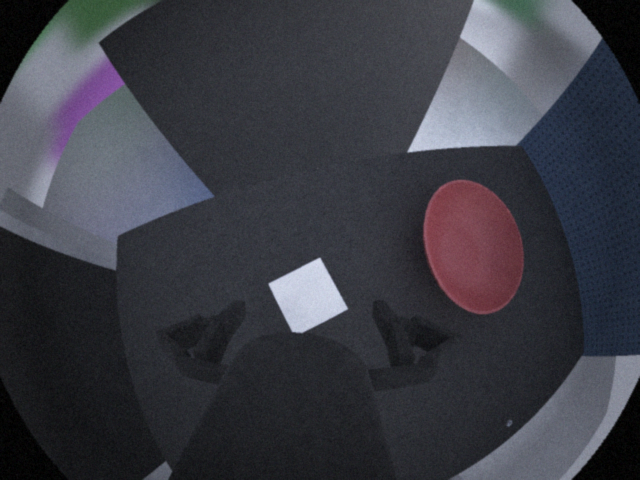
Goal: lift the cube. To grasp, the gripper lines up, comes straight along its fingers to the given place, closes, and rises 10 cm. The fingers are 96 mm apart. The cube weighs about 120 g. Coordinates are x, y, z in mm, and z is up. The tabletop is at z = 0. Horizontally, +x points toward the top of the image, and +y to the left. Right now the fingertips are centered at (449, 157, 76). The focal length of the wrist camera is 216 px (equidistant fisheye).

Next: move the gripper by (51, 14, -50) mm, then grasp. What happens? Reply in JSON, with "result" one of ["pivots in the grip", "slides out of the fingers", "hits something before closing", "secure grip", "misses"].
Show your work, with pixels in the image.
Open fingertips: (252, 257) and (345, 257)
Their height above the table: 26 mm
Way in: clear.
The fingers overlap it by 31 mm from their tips.
They meet a corner or a slope.
That's too steep for friction to hold.
Answer: {"result": "slides out of the fingers"}

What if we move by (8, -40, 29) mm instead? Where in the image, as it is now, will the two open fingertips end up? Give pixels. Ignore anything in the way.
(291, 299) and (437, 292)

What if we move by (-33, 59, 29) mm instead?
(161, 343) and (287, 363)

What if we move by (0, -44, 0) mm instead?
(302, 311) and (425, 304)

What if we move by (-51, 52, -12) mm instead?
(197, 359) and (304, 371)
